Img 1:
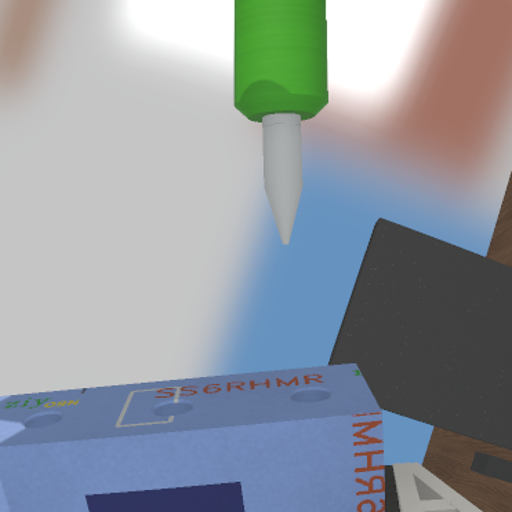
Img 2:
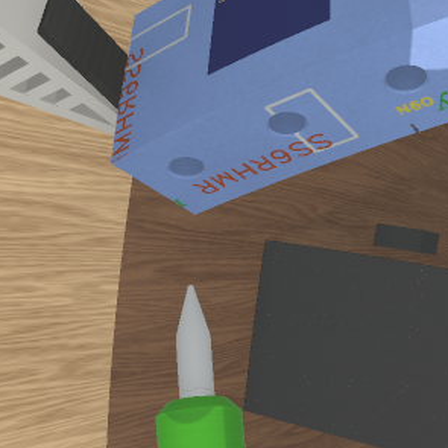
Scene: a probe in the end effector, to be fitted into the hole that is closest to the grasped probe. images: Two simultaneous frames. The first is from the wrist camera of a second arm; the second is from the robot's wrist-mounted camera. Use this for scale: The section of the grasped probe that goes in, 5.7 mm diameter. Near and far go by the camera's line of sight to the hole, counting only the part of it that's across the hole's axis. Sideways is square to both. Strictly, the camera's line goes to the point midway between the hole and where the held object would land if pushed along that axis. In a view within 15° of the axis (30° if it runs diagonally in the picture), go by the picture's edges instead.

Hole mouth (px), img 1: (310, 394)
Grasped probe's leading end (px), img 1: (285, 244)
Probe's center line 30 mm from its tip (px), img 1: (280, 48)
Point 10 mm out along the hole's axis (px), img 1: (306, 333)
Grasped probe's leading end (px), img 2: (190, 286)
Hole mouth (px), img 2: (186, 168)
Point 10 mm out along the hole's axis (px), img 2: (183, 216)
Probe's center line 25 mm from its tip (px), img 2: (200, 438)
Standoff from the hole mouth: 23.8 mm
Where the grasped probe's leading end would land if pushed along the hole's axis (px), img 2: (196, 164)
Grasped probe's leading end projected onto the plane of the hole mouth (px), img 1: (296, 395)
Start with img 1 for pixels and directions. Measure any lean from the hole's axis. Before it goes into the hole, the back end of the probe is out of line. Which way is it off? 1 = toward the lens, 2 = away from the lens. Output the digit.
2
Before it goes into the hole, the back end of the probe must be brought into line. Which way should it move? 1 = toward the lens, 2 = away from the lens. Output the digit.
1
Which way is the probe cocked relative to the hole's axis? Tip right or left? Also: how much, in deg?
Left, 1°
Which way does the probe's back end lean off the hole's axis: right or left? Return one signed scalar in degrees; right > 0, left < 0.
1
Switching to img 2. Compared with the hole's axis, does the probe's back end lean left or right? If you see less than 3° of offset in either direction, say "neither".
Right
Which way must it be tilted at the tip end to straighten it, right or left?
right
